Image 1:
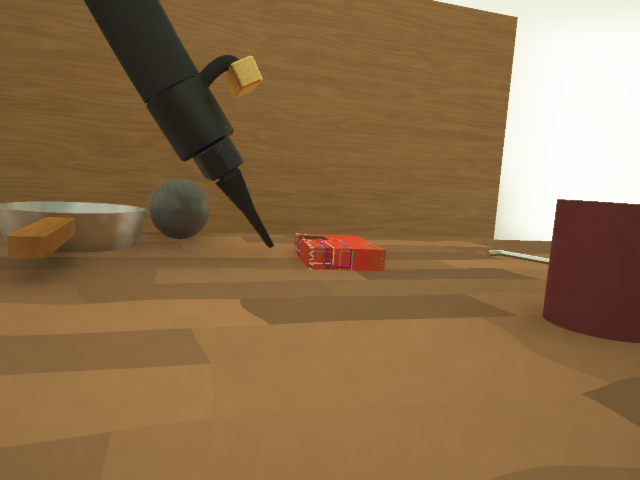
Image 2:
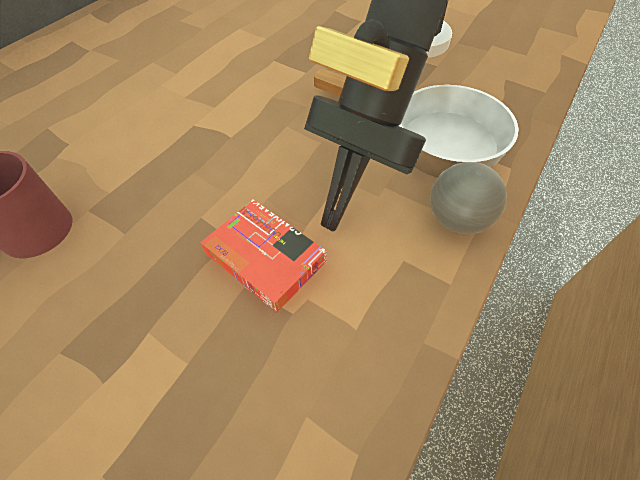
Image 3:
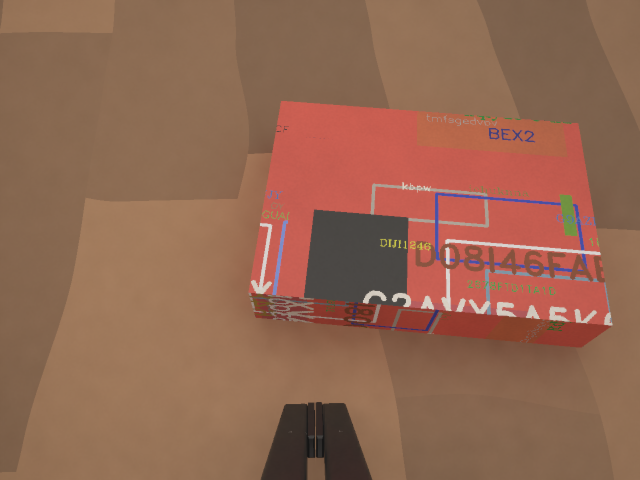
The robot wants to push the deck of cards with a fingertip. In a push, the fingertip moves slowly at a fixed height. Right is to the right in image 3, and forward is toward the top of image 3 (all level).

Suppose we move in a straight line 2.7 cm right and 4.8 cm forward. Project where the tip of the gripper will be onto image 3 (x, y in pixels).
(404, 248)

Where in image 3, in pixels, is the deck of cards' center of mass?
(422, 217)

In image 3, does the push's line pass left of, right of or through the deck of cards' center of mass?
Through it

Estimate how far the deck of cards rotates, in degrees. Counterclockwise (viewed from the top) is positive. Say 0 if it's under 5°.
0

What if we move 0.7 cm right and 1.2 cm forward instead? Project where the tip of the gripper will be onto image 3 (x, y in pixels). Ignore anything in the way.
(341, 364)

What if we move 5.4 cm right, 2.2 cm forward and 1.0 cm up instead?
(518, 317)

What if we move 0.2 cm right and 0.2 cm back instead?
(320, 417)

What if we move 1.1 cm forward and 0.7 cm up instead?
(315, 362)

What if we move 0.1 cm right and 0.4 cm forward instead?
(320, 396)

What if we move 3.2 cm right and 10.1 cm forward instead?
(408, 114)

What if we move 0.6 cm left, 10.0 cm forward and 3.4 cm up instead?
(294, 40)
